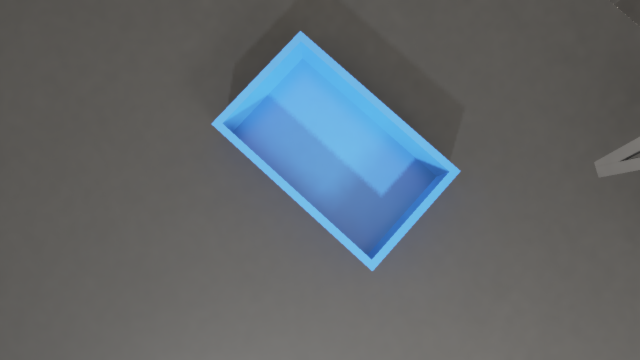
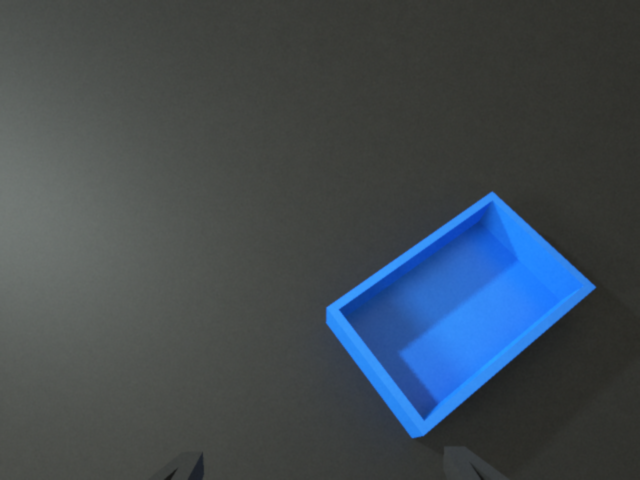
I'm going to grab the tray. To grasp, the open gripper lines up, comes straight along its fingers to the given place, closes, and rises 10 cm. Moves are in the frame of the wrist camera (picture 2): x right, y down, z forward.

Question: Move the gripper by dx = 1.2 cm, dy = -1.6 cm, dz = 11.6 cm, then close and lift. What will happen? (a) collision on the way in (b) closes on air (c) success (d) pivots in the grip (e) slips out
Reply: c

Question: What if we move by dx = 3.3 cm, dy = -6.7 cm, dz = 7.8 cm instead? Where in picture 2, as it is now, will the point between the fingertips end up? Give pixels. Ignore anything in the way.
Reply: (404, 195)

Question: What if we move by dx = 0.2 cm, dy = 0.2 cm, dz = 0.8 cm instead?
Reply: (332, 449)
